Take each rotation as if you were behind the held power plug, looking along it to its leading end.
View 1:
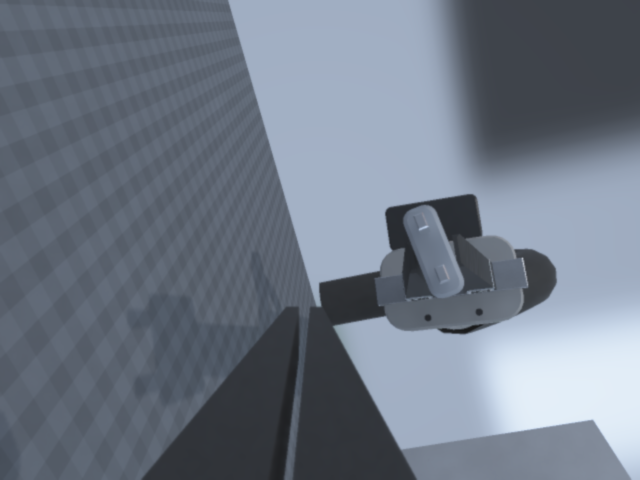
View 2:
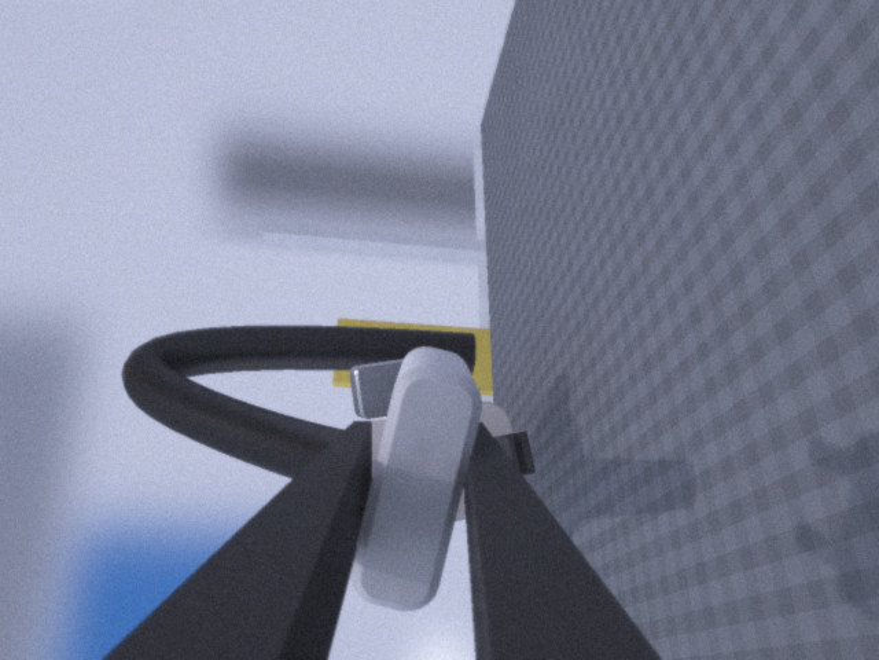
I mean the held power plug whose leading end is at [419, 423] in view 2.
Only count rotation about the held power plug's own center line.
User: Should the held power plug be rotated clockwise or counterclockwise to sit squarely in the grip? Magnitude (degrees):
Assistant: counterclockwise, 13°
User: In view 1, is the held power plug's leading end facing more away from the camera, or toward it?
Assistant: toward
